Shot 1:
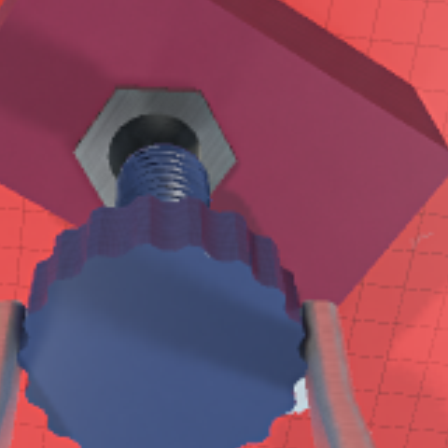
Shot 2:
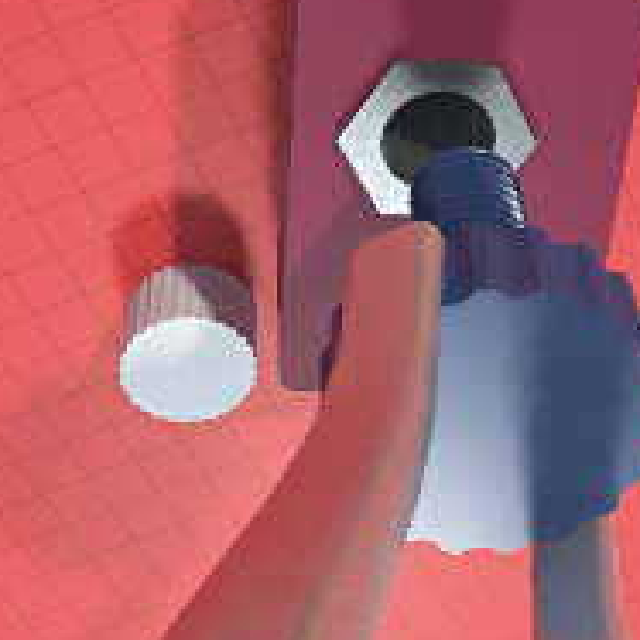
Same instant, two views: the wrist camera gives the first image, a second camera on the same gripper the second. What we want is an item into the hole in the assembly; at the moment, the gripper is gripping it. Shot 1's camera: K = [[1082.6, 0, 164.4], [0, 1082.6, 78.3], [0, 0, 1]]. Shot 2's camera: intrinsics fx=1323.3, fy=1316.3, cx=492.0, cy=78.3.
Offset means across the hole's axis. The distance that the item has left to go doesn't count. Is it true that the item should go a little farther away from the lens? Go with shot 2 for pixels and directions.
No
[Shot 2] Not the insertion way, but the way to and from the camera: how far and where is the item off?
1 mm too far from the camera
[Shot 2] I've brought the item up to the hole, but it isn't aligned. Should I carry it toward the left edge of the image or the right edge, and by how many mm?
The left edge, 2 mm
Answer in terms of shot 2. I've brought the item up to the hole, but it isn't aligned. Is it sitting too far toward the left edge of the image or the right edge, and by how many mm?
The right edge, 2 mm
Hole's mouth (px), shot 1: (155, 156)
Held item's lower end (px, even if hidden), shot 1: (163, 182)
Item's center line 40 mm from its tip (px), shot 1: (162, 332)
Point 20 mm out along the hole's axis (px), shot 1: (155, 209)
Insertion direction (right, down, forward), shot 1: [-0.01, -0.38, 0.93]
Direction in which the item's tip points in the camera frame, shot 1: [0.00, -0.43, 0.90]
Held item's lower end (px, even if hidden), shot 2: (464, 191)
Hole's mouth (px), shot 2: (438, 142)
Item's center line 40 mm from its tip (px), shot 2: (491, 387)
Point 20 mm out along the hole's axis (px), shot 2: (456, 217)
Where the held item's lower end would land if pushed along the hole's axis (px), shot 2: (452, 143)
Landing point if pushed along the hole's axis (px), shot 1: (162, 148)
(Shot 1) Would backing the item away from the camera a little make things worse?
No
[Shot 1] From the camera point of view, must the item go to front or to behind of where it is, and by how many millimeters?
To behind, 2 mm
